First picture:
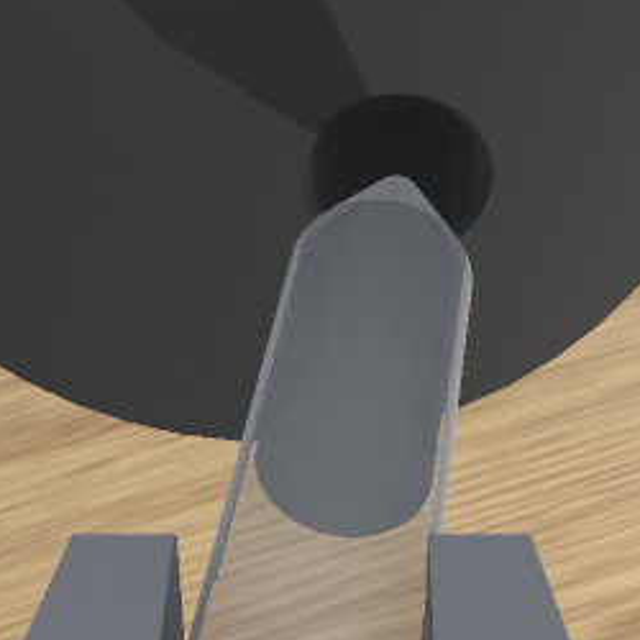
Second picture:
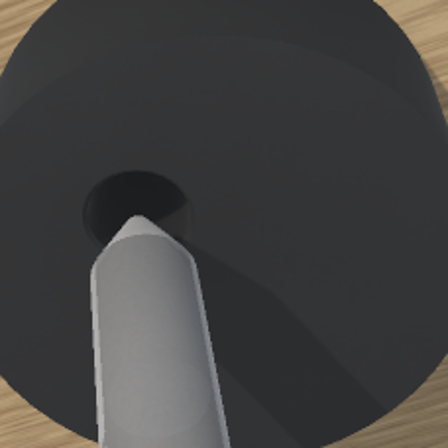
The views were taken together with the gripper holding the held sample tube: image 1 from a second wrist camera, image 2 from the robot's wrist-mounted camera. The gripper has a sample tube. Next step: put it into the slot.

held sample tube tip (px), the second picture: x=138, y=226
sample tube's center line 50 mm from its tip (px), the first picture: x=325, y=562
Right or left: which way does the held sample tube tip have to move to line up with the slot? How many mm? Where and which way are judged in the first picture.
0.0 mm
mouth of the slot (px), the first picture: x=396, y=176
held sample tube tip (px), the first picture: x=397, y=194
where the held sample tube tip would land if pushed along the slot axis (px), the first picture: x=396, y=179
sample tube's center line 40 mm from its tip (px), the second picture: x=158, y=400
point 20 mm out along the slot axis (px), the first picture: x=400, y=295
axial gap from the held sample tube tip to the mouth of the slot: 2.7 mm
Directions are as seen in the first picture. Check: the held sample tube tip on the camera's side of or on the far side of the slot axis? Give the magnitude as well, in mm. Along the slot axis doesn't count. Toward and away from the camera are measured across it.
far side, 0.3 mm
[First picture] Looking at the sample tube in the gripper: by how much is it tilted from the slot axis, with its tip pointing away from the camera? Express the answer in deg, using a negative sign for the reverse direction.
-0.5
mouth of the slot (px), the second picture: x=139, y=218
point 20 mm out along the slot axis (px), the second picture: x=131, y=296
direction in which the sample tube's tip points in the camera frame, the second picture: [-0.12, -0.59, 0.80]
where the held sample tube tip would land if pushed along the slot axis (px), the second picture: x=138, y=216
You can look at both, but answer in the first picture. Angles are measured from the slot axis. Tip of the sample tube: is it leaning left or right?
Right.
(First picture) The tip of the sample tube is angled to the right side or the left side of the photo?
It is angled to the right side.
